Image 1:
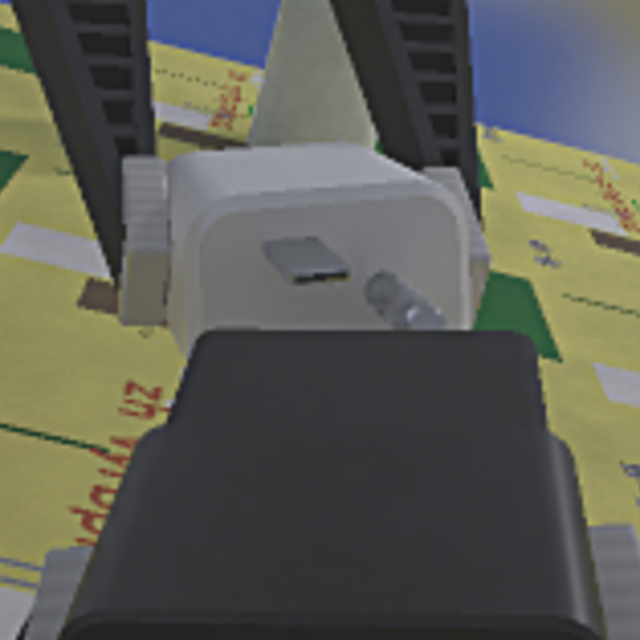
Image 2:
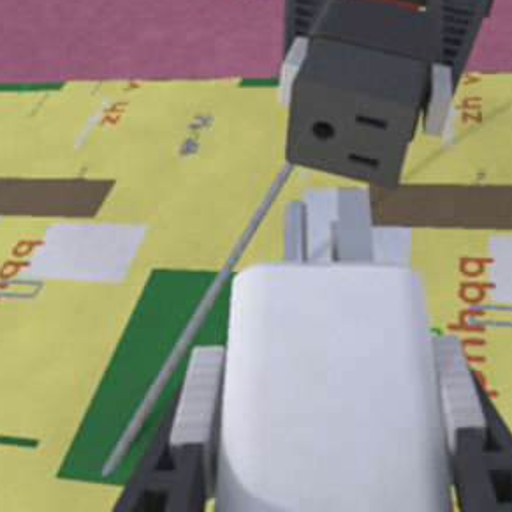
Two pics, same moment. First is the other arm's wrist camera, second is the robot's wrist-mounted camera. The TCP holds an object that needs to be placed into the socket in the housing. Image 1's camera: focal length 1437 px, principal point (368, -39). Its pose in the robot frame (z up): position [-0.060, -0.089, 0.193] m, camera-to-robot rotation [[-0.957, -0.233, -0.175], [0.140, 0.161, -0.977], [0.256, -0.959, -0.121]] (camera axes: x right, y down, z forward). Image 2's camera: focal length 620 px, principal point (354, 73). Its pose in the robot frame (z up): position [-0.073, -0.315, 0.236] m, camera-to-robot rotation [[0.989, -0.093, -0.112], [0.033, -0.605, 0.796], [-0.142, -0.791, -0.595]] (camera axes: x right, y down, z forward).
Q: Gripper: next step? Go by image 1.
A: Tilt the object's back end 15.6° right and 11.9° closer to the camera, pivoting on its tip. Shift the object 1 mm right and 2 mm farther from the camera. Then guide it straight in.

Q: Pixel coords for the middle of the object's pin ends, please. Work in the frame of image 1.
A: (371, 333)

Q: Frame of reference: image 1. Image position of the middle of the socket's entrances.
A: (365, 476)

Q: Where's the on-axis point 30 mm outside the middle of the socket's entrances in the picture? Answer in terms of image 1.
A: (378, 329)

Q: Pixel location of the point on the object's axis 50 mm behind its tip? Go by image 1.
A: (282, 243)

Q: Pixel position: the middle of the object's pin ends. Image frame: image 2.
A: (324, 205)

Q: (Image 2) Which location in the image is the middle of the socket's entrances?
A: (346, 136)

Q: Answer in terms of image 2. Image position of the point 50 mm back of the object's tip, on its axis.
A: (331, 492)

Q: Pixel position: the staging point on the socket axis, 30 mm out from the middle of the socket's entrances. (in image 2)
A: (313, 232)

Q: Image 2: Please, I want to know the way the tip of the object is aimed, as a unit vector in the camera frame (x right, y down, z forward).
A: [-0.05, -0.73, 0.68]

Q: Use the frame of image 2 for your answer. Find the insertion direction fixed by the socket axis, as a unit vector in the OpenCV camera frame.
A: [0.21, -0.56, 0.80]

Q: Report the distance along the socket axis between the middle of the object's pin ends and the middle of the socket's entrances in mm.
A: 24 mm

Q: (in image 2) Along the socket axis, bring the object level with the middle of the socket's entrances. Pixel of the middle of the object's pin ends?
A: (349, 130)

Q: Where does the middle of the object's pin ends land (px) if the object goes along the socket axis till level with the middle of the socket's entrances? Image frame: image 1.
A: (360, 453)

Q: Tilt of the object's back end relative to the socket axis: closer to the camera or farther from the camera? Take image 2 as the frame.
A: Farther

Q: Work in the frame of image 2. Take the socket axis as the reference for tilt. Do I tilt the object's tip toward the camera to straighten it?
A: No.
